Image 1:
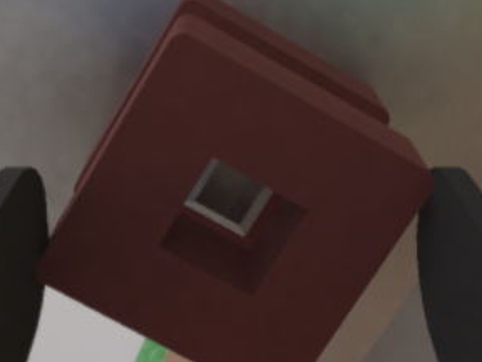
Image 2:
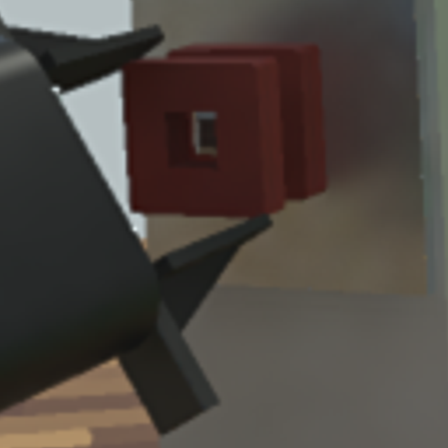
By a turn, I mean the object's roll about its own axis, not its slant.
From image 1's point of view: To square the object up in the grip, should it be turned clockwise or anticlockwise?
Anticlockwise
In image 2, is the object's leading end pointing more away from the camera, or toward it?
Away
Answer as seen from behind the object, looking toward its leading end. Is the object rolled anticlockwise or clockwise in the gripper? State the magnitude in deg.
Clockwise, 31°
